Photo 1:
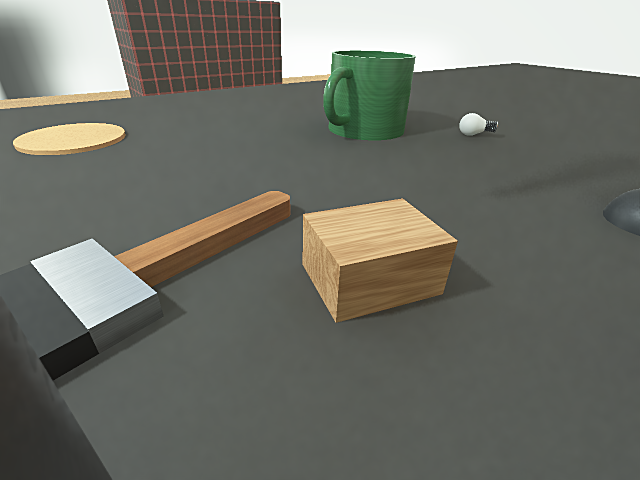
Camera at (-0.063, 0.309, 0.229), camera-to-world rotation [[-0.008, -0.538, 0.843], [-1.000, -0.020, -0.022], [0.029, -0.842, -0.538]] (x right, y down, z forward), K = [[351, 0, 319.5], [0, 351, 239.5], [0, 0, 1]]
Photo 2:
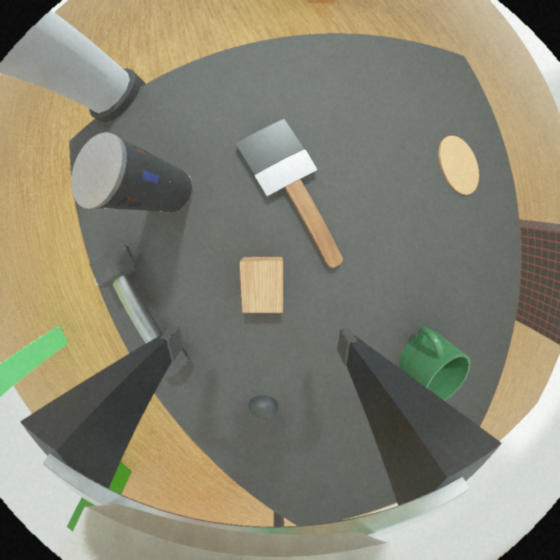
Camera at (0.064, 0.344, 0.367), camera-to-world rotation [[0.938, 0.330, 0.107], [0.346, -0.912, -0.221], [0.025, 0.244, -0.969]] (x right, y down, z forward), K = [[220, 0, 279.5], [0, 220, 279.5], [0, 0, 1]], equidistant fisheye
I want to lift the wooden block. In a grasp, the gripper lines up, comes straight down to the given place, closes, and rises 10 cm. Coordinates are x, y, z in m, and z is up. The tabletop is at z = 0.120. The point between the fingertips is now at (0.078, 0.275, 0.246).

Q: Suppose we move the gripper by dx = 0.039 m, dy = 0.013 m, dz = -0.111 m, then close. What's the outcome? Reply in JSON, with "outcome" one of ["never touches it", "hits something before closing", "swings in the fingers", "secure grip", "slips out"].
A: {"outcome": "hits something before closing"}

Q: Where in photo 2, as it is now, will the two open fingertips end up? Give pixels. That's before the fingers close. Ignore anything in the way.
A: (255, 290) and (346, 291)
